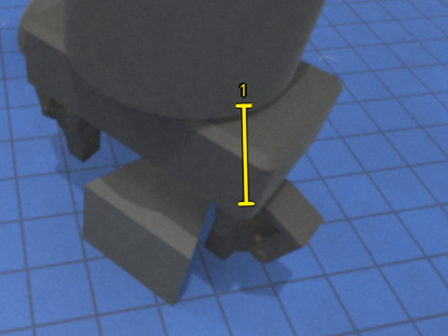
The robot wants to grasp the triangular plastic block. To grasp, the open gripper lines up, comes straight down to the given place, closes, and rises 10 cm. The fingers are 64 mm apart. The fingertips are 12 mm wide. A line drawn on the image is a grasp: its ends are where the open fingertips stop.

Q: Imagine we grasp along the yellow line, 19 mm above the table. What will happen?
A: A finger catches its edge, and pushes it aside.
